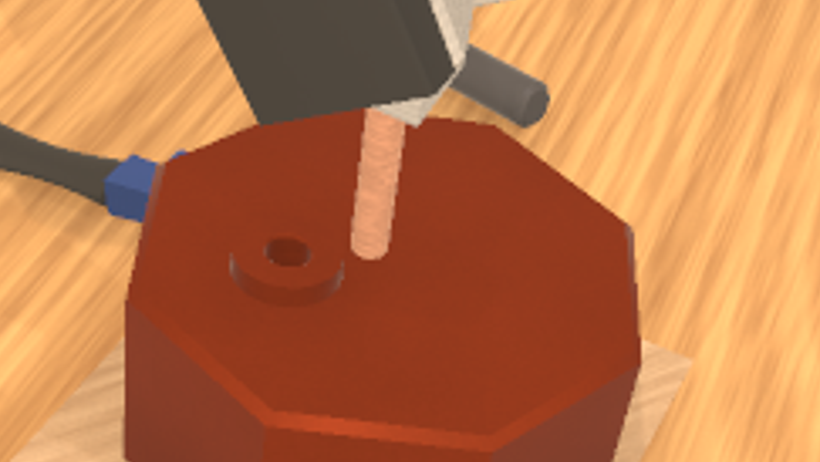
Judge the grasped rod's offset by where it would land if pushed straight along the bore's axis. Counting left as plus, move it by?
10.6 mm
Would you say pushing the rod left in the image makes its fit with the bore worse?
No
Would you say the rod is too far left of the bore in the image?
No
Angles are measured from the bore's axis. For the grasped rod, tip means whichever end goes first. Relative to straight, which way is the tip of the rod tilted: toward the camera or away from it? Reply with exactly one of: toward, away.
away
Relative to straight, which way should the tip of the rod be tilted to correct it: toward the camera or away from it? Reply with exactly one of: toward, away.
toward
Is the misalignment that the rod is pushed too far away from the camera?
No
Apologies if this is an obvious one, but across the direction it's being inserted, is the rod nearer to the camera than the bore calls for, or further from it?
nearer
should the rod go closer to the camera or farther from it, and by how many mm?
farther from the camera, 3.3 mm
